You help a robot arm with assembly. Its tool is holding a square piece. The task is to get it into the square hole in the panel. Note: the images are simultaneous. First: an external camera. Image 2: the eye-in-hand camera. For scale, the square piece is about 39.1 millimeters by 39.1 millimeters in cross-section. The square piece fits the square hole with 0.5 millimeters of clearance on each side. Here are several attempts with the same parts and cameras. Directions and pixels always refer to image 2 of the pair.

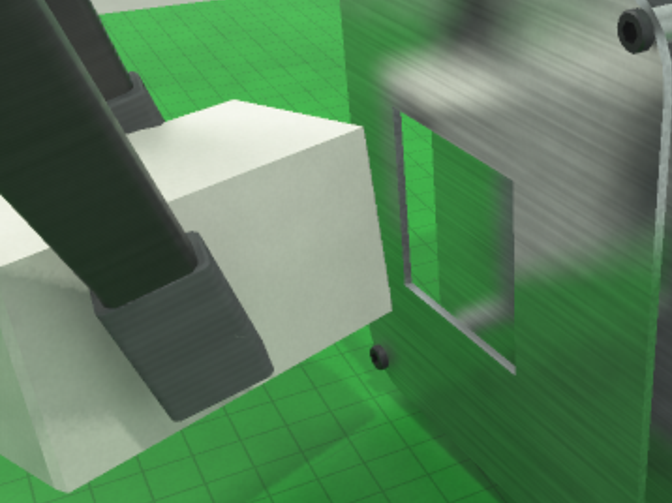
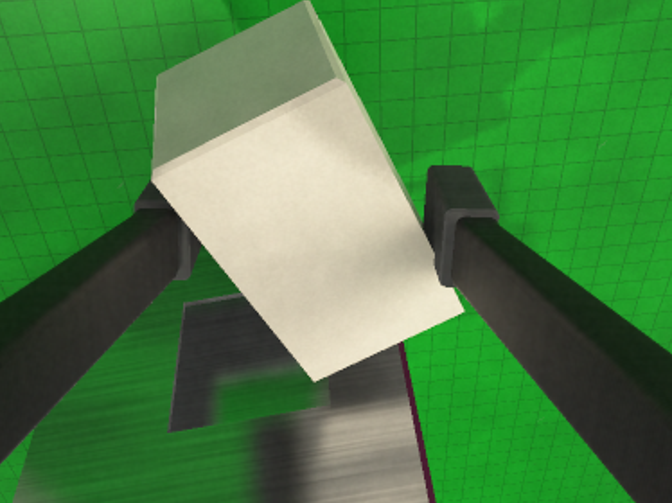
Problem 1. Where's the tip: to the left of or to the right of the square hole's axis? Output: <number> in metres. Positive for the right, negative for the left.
0.0345
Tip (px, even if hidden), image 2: (370, 289)
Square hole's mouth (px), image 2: (250, 349)
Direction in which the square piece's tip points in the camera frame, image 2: [0.40, 0.73, 0.55]

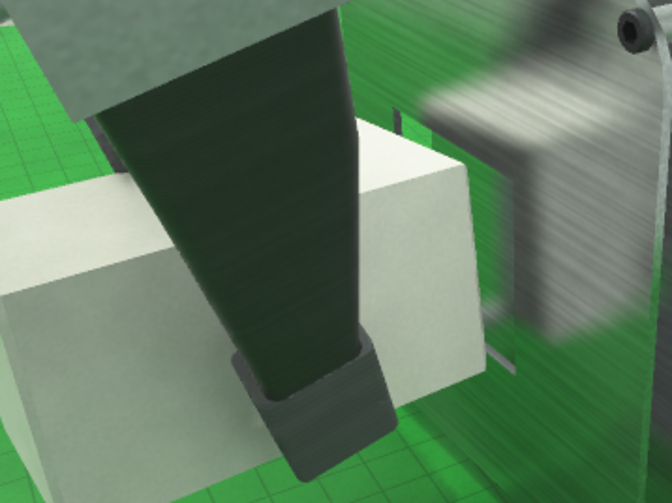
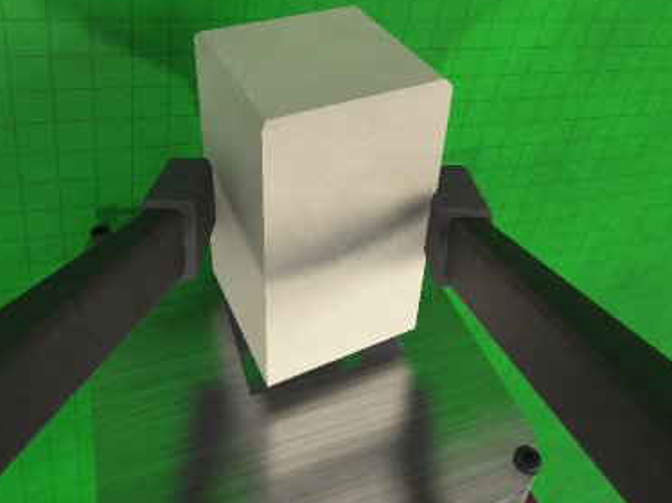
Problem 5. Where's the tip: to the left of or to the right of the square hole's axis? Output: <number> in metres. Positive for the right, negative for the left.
0.0008
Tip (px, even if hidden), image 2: (309, 301)
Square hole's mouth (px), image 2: (306, 311)
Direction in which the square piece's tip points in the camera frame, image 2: [-0.04, 0.84, 0.55]

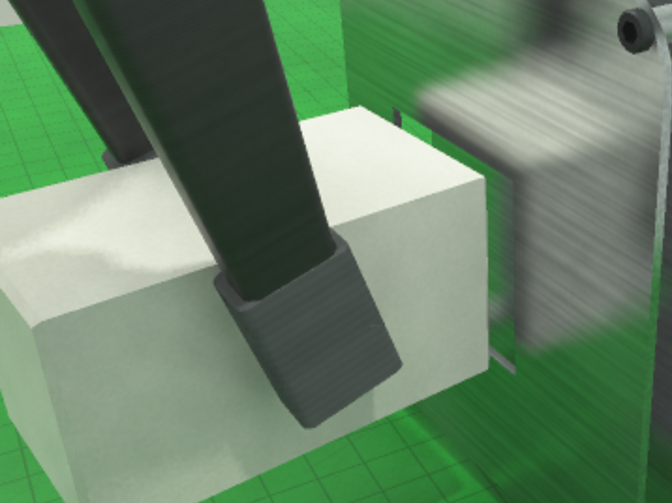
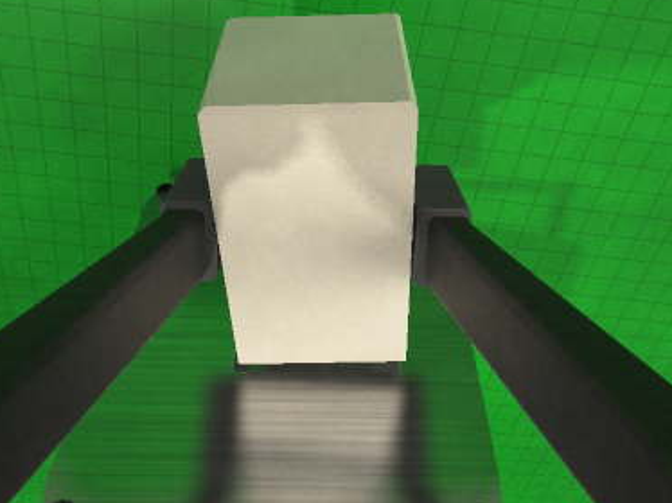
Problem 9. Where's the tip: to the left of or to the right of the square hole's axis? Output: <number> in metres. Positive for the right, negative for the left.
0.0013
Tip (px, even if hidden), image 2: (323, 300)
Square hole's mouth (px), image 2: (318, 306)
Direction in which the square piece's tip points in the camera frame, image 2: [0.03, 0.83, 0.55]

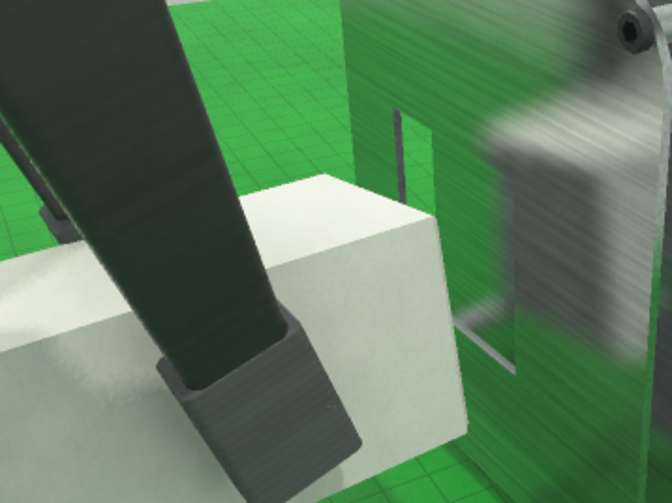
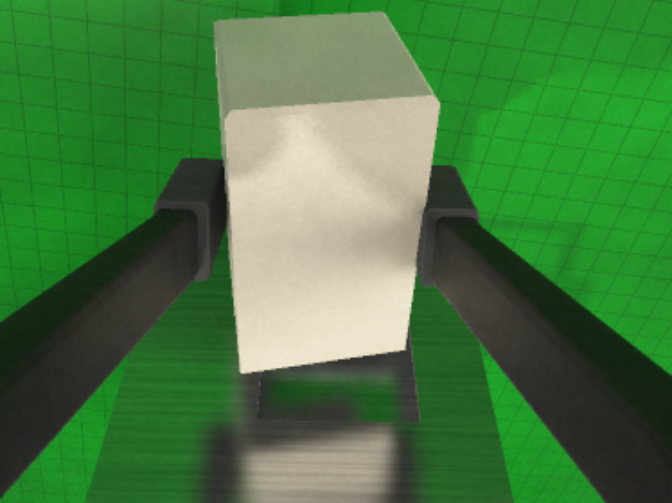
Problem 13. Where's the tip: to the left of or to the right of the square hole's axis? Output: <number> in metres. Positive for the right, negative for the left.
-0.0079
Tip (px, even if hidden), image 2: (310, 301)
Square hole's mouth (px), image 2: (338, 351)
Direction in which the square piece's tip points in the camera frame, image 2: [-0.03, 0.84, 0.55]
